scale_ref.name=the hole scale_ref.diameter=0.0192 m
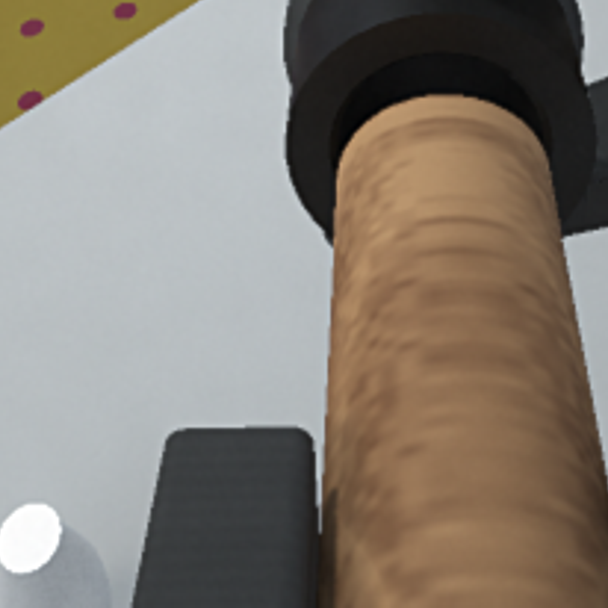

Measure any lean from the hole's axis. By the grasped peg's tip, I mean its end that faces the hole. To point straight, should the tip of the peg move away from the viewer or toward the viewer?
away
